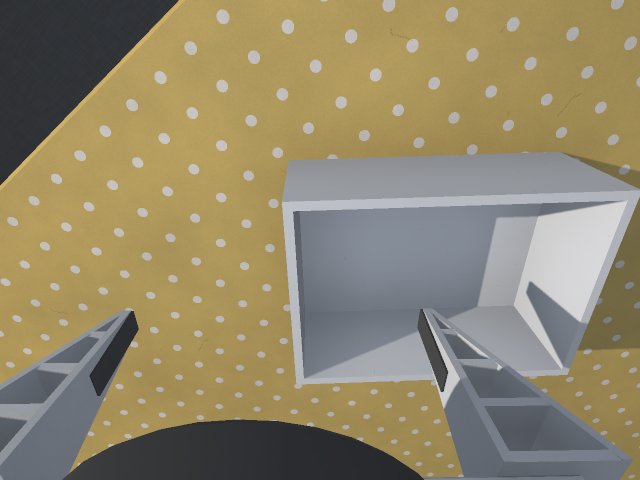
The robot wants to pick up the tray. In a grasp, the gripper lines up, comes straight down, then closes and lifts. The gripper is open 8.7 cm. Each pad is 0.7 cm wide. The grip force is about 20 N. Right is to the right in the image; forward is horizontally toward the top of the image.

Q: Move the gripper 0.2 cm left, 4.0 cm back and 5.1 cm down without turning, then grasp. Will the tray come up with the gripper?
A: Yes.

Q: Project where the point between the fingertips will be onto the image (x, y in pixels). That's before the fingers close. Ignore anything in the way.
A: (287, 313)
